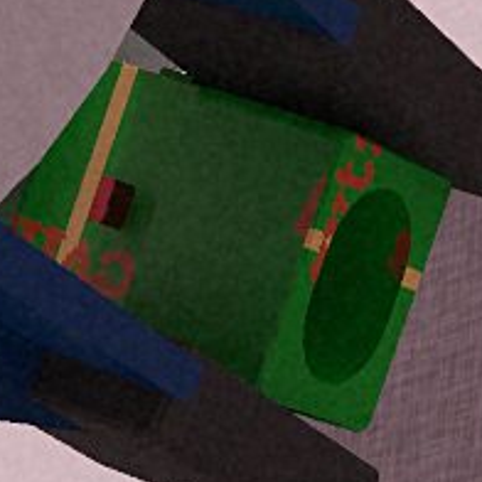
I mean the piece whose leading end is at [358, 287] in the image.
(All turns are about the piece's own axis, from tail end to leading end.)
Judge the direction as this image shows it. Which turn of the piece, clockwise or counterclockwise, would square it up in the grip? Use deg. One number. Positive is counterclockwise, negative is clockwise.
-9
